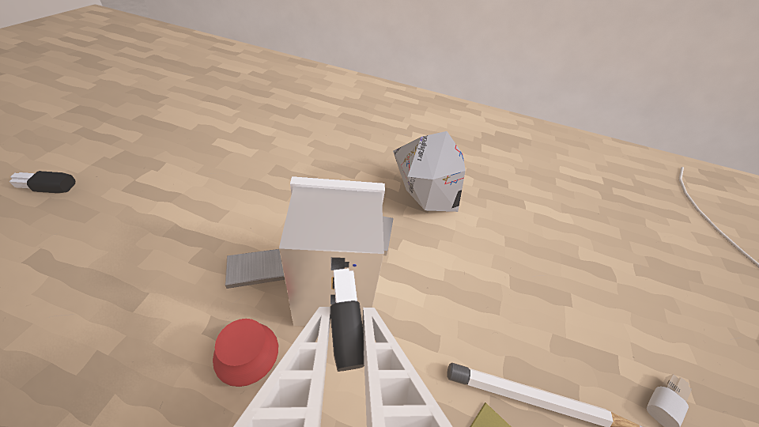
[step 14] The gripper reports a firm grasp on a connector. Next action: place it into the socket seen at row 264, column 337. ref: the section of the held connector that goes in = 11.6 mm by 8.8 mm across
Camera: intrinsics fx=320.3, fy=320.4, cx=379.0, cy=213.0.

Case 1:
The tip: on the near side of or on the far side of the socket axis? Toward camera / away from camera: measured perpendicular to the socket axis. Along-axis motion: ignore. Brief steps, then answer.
Tip at (340, 273), socket at (337, 264)
Gap along the axis ≈ 13.8 mm
Pushed straight in, it lands at (342, 249)
Its miss has a component of 15.4 px to the near side
Scale that way ≈ 1.17 px/mm
Offset = 15.4 / 1.17 = 13.2 mm
Answer: Near side
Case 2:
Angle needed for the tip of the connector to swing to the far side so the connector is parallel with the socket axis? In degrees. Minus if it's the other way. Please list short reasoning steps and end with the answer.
If it were straight, the connector would be seen about 58° from end-on
It's seen about 70° from end-on
Its tail end leans 70 - 58 = 12° to the far side, so its tip points to the near side
Answer: 12
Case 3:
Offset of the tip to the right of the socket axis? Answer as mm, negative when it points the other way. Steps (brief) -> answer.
Tip at (340, 273), socket at (337, 264)
Gap along the axis ≈ 13.8 mm
Pushed straight in, it lands at (342, 249)
Its miss has a component of 3.7 px right
Scale that way ≈ 2.02 px/mm
Offset = 3.7 / 2.02 = 1.8 mm
Answer: 1.8
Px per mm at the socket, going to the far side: 1.1
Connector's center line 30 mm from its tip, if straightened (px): (336, 339)
